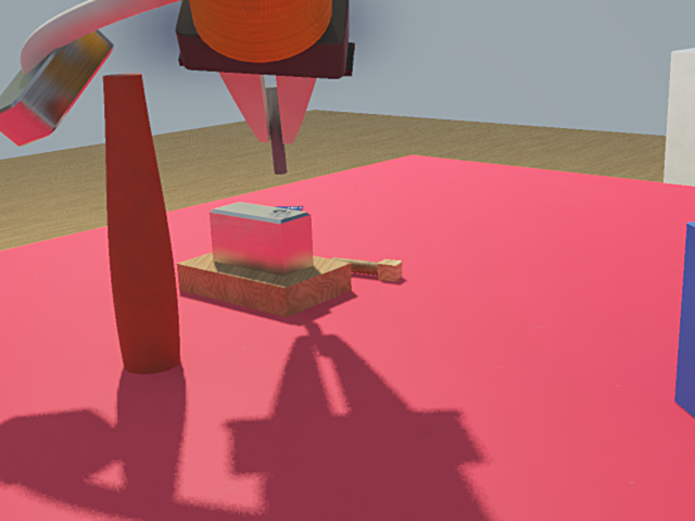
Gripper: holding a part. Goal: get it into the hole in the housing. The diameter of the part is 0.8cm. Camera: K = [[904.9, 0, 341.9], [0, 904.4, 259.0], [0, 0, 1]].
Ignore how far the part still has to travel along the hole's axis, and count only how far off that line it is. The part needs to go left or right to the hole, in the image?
Left
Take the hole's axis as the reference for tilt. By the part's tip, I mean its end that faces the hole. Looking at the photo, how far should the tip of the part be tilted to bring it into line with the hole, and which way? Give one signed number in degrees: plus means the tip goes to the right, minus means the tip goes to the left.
-2.5°
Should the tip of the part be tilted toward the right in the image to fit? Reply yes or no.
no
